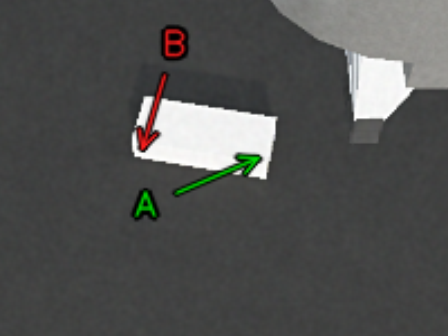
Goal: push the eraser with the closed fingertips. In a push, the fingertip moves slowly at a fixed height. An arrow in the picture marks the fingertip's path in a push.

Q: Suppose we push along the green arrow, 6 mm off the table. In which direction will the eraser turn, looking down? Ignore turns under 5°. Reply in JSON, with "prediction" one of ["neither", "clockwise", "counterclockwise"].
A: {"prediction": "counterclockwise"}
